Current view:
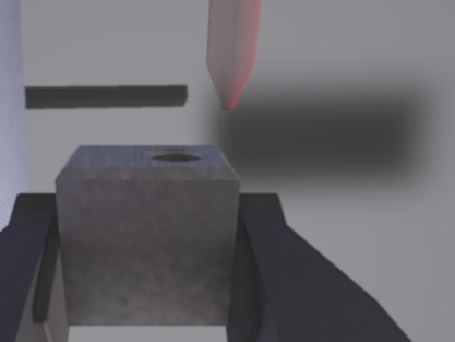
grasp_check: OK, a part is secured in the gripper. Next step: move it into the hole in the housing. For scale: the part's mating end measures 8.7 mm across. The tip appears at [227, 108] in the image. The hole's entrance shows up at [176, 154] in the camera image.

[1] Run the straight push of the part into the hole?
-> Not yet. Move the part 9.1 mm left and 5.0 mm toward the camera. Then guide it straight in.
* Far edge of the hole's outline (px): [177, 148]
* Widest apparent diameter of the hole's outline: 53 px
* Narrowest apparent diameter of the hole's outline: 12 px
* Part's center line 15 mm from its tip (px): [233, 19]
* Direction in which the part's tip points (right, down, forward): [0.00, 0.90, 0.43]
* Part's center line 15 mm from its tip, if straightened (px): [233, 19]
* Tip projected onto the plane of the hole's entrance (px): [224, 149]
